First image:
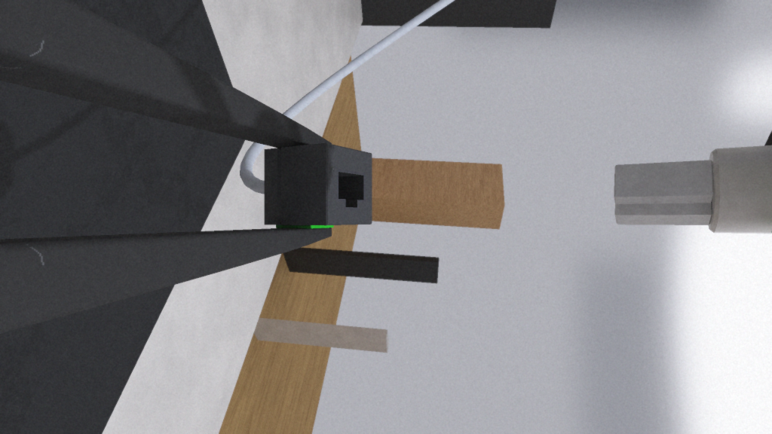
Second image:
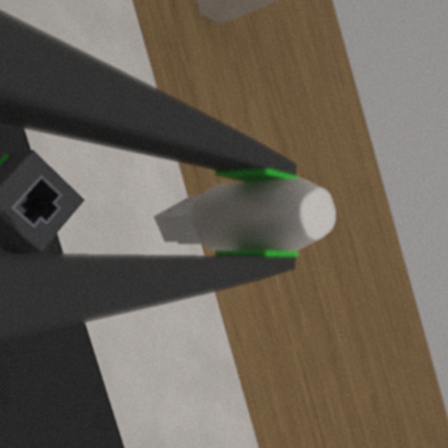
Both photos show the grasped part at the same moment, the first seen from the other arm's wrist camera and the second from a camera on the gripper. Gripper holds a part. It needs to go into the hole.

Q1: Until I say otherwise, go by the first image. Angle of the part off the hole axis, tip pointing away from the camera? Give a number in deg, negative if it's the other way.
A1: 0
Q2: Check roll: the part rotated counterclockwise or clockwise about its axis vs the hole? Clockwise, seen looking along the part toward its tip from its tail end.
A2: clockwise
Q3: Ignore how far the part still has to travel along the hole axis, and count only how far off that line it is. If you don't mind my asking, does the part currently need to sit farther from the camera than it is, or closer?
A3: farther
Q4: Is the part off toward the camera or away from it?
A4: toward
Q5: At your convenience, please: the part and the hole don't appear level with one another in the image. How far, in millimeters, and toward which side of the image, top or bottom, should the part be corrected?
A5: Toward the top, 3.6 mm
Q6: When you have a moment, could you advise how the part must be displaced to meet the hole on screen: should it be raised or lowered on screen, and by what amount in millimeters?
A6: Raised, 3.6 mm
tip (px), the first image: (616, 193)
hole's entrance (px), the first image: (351, 186)
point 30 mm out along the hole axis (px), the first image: (451, 182)
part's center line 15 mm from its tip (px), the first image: (710, 191)
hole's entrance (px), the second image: (37, 201)
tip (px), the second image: (176, 218)
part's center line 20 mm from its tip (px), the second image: (233, 216)
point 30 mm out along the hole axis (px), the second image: (93, 197)
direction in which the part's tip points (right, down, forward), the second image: [-0.81, -0.02, 0.59]
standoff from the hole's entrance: 66.6 mm
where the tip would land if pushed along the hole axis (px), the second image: (36, 223)
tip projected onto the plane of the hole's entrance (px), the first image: (340, 200)
